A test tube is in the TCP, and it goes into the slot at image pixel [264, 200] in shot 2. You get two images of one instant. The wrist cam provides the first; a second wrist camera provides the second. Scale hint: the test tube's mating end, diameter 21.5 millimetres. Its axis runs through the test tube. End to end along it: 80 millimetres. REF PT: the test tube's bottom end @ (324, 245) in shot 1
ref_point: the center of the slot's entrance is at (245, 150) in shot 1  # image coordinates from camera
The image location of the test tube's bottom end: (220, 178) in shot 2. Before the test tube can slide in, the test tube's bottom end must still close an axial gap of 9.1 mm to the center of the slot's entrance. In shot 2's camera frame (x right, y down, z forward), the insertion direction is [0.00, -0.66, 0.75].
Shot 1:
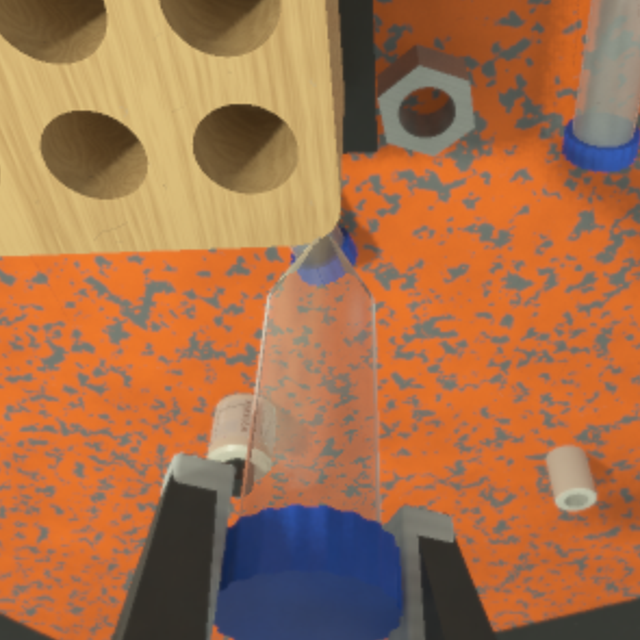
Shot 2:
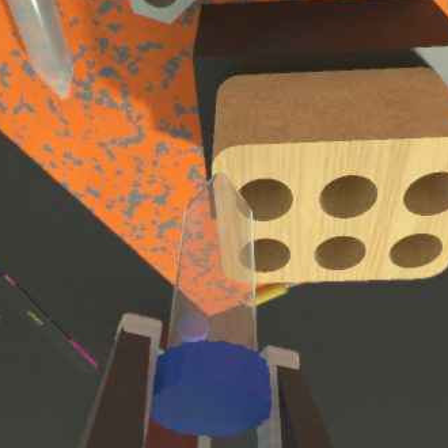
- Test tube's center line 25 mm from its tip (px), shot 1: (319, 328)
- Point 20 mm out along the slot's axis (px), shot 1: (234, 208)
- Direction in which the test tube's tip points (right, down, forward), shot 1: [0.00, -0.66, 0.75]
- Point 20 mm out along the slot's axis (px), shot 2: (266, 238)
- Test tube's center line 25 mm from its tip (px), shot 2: (217, 230)
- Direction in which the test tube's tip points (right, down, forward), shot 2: [0.00, -0.66, 0.75]
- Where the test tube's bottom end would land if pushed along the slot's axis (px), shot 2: (220, 162)
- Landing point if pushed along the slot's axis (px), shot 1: (325, 220)
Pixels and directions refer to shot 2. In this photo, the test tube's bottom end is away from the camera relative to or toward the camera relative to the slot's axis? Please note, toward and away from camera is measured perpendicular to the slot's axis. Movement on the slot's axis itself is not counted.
Toward
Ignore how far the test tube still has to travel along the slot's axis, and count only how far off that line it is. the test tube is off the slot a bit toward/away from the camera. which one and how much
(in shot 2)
toward, 18.6 mm
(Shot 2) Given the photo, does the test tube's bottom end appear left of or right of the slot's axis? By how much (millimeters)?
Left, 15.9 mm
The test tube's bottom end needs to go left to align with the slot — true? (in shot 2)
No
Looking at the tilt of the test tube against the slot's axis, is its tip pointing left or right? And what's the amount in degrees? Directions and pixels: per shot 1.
0 deg
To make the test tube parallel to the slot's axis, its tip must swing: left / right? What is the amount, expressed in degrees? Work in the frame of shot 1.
0 deg
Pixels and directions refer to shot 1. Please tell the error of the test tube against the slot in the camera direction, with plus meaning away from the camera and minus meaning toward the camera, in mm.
+15.5 mm
